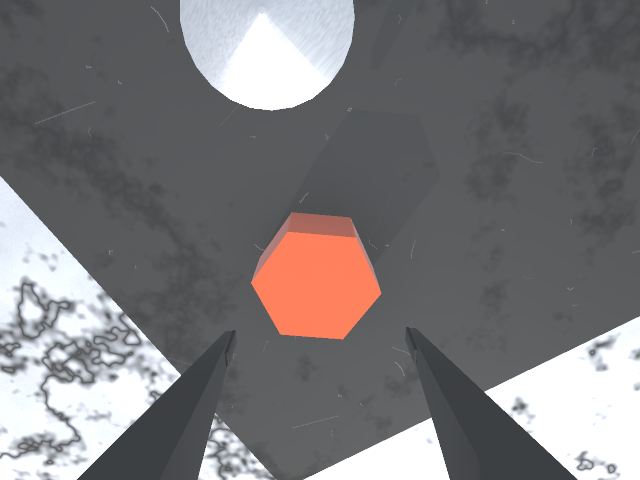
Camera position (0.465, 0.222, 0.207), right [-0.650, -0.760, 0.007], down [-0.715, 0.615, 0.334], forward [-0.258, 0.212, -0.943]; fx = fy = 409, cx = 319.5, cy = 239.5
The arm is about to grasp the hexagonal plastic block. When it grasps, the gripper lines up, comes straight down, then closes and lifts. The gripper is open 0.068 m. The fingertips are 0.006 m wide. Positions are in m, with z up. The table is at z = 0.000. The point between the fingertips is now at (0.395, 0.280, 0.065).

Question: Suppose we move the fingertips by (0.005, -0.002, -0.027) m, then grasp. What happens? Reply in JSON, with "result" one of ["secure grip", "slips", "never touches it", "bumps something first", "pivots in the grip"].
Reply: {"result": "never touches it"}
